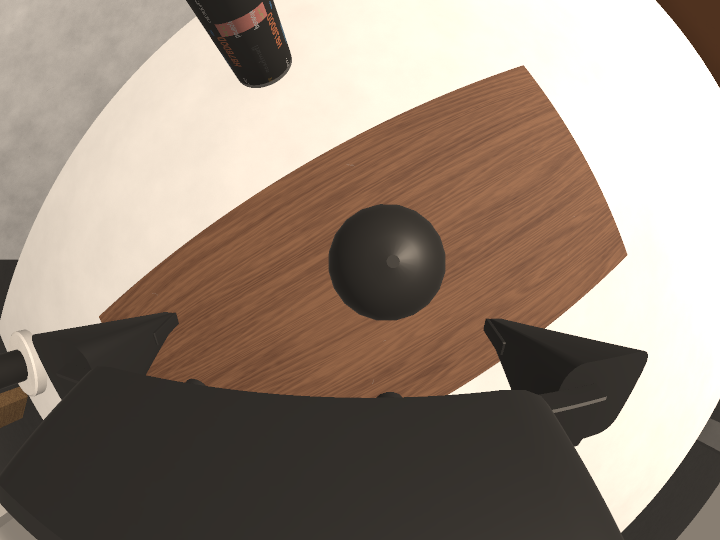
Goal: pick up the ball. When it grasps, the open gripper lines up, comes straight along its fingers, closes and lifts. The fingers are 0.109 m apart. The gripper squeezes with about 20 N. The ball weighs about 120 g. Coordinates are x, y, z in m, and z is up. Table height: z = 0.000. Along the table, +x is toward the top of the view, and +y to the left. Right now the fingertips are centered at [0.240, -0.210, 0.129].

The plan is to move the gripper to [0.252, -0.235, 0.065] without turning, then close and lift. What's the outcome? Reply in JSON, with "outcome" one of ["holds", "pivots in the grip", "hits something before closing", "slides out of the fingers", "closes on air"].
{"outcome": "slides out of the fingers"}
